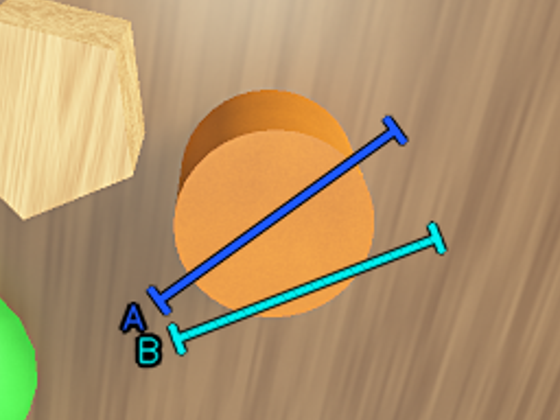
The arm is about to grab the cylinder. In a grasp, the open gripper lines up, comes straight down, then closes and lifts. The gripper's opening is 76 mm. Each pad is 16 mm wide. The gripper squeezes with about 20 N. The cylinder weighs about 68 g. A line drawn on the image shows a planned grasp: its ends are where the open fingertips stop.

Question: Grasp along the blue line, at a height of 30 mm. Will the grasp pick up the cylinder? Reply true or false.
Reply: true
